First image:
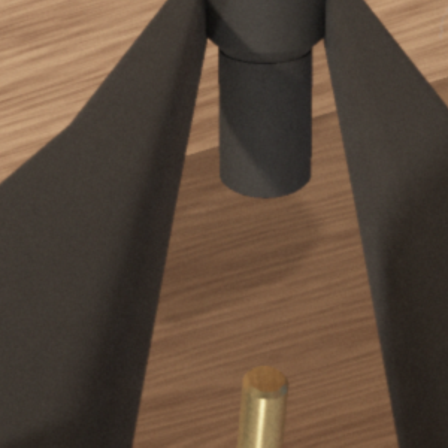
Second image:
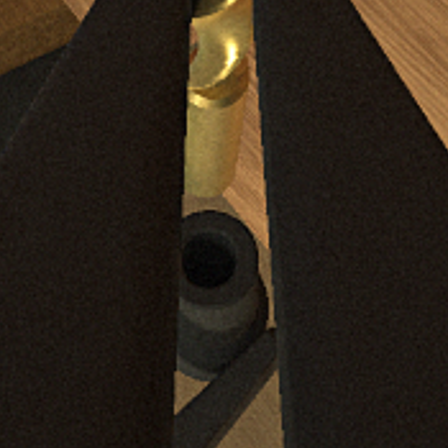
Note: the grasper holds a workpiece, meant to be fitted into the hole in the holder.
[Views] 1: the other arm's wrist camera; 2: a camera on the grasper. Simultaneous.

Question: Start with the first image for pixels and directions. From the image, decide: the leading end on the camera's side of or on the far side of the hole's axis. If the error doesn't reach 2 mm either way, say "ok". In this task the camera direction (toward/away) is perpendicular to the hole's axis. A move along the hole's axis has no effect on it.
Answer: ok
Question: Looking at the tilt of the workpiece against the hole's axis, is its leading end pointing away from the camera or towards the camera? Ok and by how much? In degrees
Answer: Away, 1.2°
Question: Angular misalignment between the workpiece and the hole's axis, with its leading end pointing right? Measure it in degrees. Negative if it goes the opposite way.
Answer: 4.8
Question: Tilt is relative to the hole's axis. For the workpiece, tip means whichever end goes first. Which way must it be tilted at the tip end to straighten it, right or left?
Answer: left
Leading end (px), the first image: [266, 378]
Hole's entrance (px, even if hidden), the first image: [265, 176]
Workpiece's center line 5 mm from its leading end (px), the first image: [263, 412]
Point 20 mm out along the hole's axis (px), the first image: [265, 318]
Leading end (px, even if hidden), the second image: [205, 168]
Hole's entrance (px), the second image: [209, 258]
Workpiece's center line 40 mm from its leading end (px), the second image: [217, 22]
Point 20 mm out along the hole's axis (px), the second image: [206, 200]
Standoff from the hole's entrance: 29 mm
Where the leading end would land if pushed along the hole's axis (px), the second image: [209, 257]
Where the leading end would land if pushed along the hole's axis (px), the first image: [266, 175]
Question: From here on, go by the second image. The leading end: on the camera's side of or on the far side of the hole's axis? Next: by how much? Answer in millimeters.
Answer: 0 mm
